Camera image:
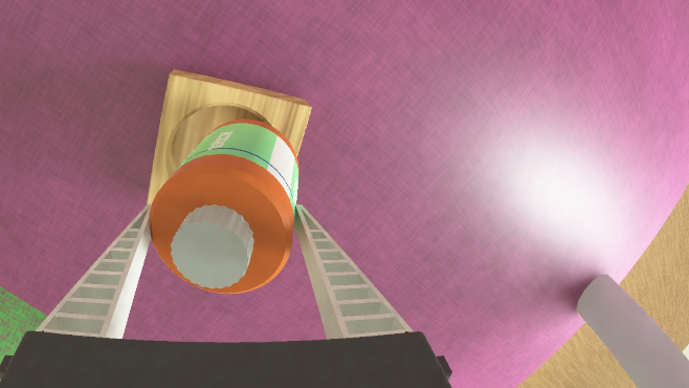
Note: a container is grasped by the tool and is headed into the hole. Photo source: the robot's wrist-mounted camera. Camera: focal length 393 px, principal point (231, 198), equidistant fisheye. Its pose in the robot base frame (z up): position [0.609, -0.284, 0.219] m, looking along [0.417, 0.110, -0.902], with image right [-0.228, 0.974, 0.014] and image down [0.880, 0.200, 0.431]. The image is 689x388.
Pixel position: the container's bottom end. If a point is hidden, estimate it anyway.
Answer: (247, 168)
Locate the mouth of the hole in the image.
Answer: (223, 160)
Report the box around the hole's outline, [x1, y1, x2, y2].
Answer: [169, 106, 278, 209]
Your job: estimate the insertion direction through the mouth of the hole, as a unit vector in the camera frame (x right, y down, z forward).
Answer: [-0.01, -0.43, 0.90]
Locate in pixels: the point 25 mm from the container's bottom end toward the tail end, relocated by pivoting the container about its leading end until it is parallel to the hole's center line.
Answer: (250, 188)
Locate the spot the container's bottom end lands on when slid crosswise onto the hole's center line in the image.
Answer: (223, 167)
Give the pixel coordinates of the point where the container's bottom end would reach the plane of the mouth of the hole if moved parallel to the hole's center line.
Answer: (246, 161)
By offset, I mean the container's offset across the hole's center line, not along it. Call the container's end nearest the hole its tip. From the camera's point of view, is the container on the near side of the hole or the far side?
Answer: The far side.
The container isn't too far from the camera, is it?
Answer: Yes, it is.
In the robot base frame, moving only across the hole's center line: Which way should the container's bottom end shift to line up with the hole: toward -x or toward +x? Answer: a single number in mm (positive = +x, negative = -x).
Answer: 1.9
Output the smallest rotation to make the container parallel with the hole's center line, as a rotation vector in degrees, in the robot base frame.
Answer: [-11, -2, 0]
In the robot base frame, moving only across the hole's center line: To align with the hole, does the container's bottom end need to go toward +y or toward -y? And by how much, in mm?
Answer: 11.8 mm -y
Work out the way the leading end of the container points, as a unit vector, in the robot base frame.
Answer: [-0.04, 0.20, -0.98]
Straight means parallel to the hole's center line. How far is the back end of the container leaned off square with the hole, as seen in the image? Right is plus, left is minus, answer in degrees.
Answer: -11.6°
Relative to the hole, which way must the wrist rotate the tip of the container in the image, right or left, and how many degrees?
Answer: Left, 11.6 degrees
